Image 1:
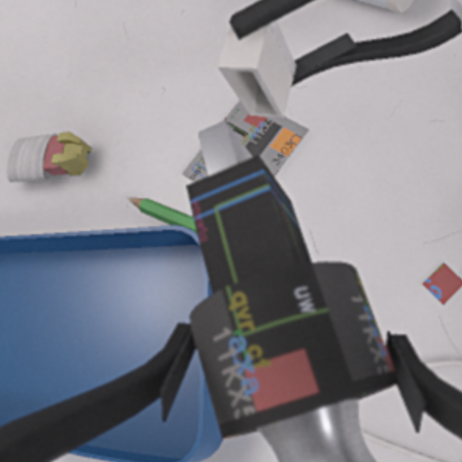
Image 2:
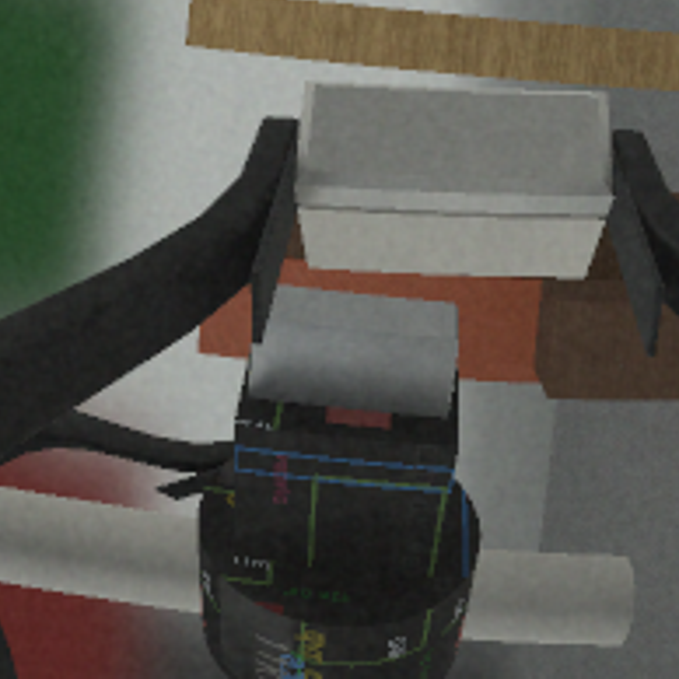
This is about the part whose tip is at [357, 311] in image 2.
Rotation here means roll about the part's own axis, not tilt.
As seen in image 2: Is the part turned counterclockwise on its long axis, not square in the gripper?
No

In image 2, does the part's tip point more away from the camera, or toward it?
Toward

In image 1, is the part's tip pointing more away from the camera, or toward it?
Away
